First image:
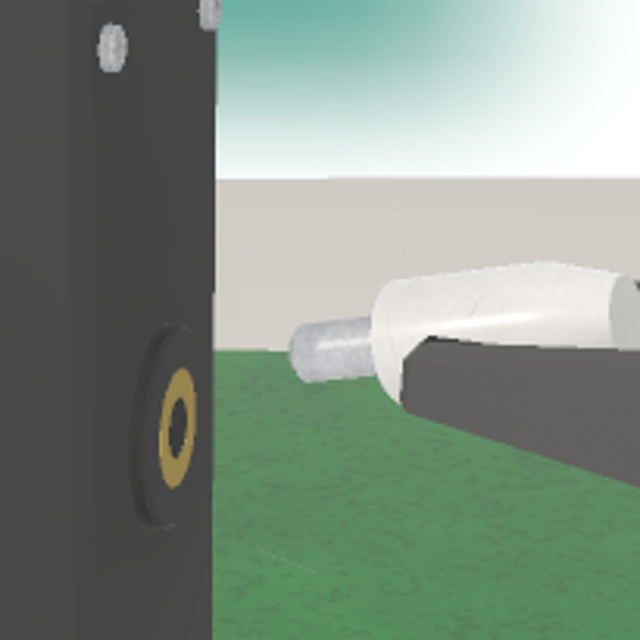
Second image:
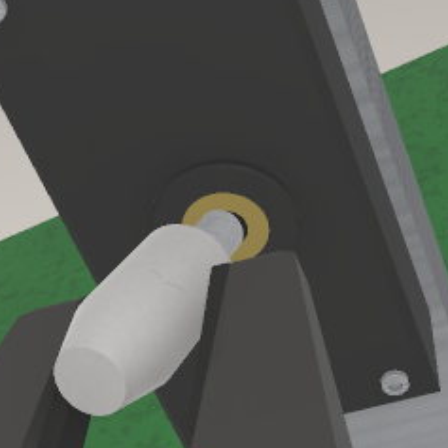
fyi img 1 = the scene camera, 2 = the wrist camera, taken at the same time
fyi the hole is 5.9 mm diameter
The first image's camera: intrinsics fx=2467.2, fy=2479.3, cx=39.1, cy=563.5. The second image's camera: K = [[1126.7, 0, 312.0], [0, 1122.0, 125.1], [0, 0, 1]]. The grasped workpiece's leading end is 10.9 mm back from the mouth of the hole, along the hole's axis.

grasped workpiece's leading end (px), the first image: [299, 353]
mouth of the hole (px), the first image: [177, 428]
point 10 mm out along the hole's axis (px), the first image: [278, 436]
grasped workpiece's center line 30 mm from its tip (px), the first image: [594, 321]
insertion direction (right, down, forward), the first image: [-0.94, -0.10, 0.33]
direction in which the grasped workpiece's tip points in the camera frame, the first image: [-0.79, 0.04, 0.61]
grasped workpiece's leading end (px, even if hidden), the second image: [224, 227]
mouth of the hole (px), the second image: [225, 229]
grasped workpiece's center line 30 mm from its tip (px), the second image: [105, 363]
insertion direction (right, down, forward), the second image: [0.00, -0.50, 0.86]
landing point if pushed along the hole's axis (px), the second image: [230, 177]
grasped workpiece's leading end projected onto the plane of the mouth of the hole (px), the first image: [188, 345]
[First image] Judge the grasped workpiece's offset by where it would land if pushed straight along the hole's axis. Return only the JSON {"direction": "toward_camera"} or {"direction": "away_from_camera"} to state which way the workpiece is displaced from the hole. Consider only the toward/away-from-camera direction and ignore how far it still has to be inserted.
{"direction": "away_from_camera"}
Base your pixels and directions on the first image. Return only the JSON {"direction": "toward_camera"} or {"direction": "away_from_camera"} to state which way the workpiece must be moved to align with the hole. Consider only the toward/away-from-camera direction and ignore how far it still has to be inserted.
{"direction": "toward_camera"}
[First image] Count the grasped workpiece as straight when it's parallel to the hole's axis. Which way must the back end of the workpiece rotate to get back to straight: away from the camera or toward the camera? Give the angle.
Away from the camera, 18°
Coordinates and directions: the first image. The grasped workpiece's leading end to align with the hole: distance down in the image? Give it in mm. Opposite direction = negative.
7.9
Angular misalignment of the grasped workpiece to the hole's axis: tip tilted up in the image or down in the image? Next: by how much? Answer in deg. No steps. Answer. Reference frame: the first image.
down, 9 deg
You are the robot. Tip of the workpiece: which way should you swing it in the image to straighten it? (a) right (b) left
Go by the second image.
b
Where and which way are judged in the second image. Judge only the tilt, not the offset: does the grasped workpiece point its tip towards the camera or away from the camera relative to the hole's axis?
away
